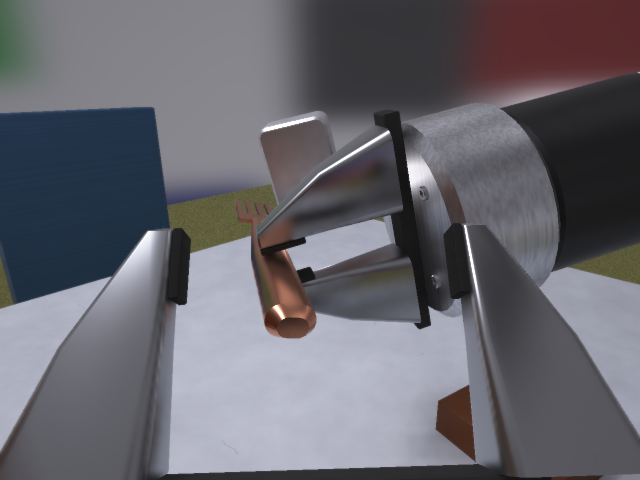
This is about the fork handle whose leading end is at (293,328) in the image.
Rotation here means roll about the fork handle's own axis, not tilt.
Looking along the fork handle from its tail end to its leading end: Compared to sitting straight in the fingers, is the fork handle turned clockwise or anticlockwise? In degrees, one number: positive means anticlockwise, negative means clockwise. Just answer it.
23.6
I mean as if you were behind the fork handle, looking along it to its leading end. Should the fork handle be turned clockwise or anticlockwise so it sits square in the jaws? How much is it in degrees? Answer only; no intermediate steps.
23.6 degrees clockwise
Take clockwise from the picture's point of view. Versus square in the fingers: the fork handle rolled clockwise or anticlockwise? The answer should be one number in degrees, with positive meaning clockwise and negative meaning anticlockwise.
23.6
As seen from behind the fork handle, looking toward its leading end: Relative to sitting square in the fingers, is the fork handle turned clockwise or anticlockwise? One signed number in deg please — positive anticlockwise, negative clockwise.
23.6
